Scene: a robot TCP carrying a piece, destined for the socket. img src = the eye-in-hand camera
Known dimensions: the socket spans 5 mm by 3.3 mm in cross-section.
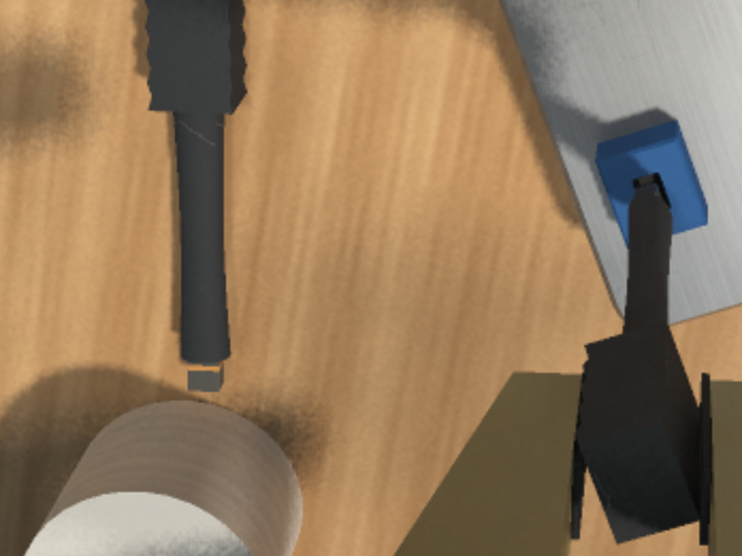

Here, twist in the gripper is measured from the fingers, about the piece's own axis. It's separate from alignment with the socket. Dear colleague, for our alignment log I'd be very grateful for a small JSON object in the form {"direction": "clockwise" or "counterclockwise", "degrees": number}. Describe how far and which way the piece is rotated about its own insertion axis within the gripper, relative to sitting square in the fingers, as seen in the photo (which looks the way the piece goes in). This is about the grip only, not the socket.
{"direction": "counterclockwise", "degrees": 21}
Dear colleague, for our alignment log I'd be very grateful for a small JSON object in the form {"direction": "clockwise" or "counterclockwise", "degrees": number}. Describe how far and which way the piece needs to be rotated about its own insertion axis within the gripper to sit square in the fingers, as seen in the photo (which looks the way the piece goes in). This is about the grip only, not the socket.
{"direction": "clockwise", "degrees": 21}
